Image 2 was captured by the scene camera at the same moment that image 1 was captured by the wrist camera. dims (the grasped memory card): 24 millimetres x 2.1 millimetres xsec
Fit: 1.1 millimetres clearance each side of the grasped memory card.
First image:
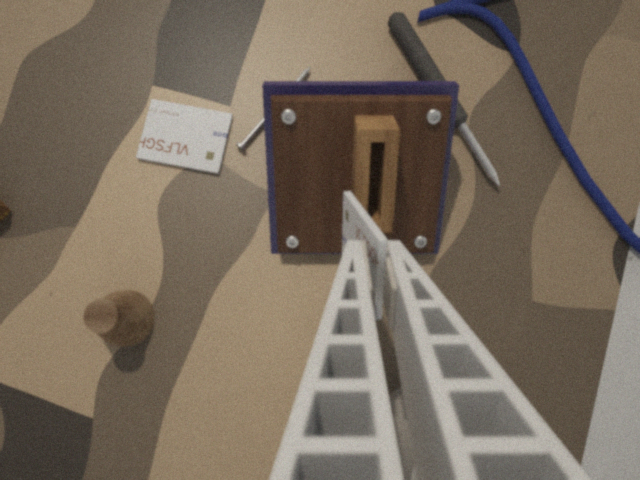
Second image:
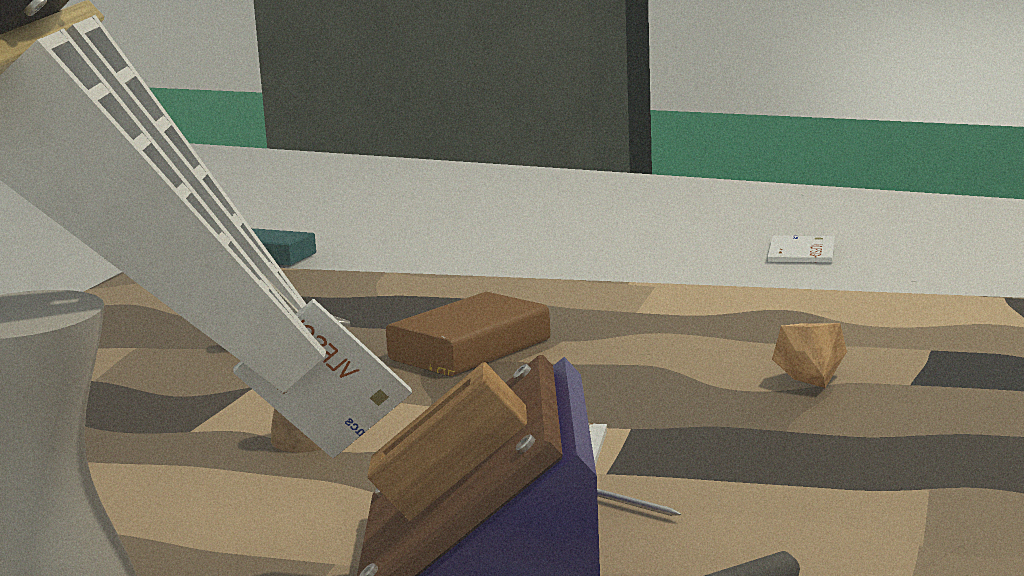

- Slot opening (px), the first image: (375, 183)
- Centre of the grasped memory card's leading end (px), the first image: (345, 227)
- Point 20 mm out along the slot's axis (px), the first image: (382, 212)
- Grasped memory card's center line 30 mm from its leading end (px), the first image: (378, 277)
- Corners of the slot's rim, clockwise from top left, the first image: (370, 142), (385, 142), (380, 222), (366, 222)
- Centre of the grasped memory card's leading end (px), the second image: (372, 424)
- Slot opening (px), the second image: (425, 418)
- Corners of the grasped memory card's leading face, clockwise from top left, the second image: (333, 454), (411, 388), (412, 393), (333, 459)
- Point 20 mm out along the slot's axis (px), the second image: (363, 353)
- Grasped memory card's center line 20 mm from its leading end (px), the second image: (311, 369)
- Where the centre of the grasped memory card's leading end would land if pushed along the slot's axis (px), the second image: (386, 438)
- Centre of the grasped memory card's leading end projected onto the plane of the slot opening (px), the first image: (345, 220)
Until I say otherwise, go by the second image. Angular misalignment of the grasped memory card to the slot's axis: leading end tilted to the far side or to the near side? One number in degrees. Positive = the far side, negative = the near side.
13
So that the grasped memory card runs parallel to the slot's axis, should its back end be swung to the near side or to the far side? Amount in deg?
Far side, 13 degrees
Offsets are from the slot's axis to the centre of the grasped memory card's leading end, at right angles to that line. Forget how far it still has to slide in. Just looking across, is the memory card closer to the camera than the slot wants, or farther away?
farther away
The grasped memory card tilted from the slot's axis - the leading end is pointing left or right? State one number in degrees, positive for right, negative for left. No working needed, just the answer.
4
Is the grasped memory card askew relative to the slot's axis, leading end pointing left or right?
Right
